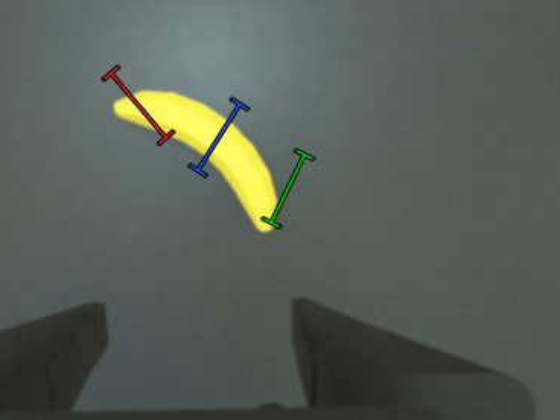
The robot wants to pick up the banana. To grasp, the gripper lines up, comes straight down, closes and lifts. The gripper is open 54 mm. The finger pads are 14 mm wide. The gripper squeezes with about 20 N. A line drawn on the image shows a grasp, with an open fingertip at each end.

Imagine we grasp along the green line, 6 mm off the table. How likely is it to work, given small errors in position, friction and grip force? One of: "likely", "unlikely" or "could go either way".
unlikely
